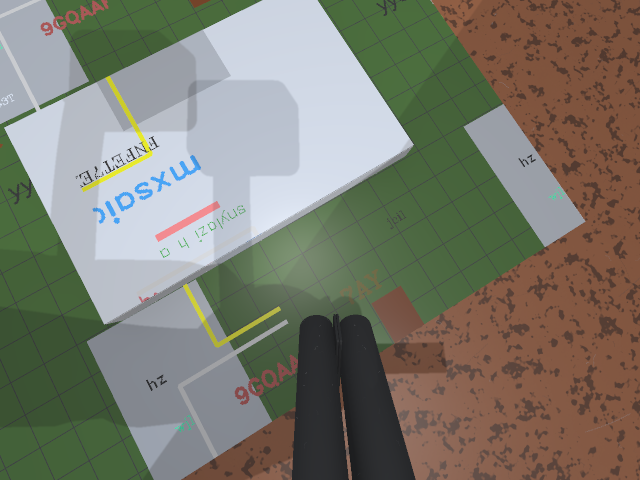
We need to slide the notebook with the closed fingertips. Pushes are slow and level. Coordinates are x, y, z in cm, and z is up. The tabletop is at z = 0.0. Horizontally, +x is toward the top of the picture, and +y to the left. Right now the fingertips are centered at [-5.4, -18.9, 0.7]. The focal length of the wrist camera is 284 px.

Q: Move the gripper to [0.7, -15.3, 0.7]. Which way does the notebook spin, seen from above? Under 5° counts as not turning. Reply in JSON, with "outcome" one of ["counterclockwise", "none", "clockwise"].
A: {"outcome": "none"}

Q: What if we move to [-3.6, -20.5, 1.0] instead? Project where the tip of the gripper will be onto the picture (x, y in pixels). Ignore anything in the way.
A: [375, 293]

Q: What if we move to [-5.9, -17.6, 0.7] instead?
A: [305, 349]

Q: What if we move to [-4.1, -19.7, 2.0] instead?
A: [359, 309]
